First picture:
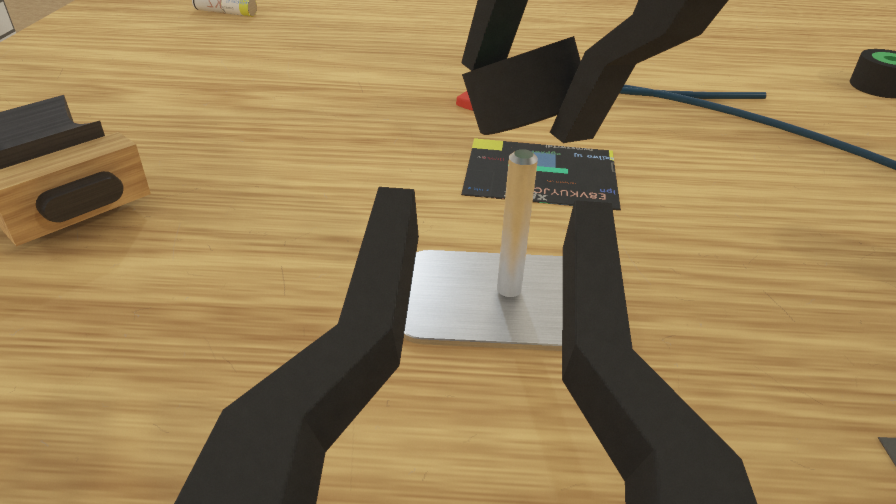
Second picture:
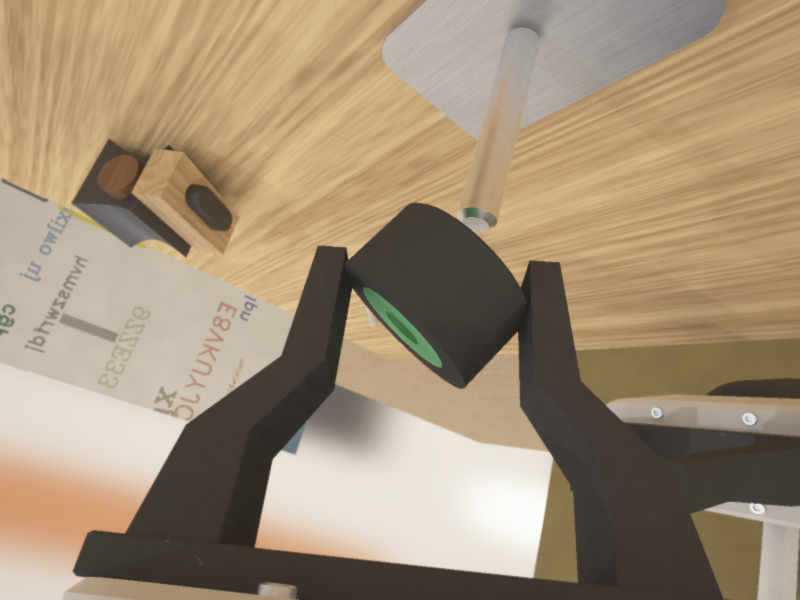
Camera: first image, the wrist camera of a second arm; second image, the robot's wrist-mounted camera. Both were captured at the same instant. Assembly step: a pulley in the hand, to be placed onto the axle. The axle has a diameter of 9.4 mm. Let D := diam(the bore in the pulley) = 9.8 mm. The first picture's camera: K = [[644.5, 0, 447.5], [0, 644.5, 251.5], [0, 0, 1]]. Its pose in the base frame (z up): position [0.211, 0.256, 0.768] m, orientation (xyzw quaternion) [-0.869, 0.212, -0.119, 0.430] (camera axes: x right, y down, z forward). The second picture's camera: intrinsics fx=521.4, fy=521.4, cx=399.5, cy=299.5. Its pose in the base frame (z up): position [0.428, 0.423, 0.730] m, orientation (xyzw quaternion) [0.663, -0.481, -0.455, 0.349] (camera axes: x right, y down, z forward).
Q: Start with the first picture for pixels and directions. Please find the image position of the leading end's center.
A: (534, 117)

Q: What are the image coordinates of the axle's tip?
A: (523, 153)

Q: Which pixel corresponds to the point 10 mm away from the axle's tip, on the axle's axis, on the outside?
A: (526, 125)

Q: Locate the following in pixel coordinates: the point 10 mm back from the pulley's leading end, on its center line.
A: (525, 86)

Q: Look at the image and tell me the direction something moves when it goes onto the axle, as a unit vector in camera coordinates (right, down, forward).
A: [-0.03, 0.80, 0.60]

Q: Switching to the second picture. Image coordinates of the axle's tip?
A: (475, 224)

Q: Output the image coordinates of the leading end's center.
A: (465, 264)

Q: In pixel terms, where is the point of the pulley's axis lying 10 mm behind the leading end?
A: (433, 296)

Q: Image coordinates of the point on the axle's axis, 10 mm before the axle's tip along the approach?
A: (465, 262)

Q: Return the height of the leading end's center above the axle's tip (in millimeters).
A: 12

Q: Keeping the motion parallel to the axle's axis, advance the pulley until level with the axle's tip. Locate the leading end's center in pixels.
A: (477, 217)

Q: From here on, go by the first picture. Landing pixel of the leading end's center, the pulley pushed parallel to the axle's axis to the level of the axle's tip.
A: (531, 151)

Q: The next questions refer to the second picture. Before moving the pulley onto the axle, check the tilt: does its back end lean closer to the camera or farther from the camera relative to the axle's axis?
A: Farther

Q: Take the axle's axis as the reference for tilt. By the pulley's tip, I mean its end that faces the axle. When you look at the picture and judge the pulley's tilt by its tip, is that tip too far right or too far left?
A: The tip is too far right.

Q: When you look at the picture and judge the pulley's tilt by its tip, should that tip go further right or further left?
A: The tip should go further left.

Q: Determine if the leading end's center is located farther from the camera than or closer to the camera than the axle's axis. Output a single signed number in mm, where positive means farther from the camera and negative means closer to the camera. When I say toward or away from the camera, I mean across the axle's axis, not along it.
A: -3

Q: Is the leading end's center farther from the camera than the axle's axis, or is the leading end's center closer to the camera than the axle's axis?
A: Closer

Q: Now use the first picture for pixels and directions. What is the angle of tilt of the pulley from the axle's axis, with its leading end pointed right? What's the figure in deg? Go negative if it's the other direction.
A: 23

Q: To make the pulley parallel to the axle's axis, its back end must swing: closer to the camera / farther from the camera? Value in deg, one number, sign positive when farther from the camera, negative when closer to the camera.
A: -19

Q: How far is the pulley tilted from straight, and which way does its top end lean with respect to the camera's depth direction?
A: 19 degrees, top end away from the camera
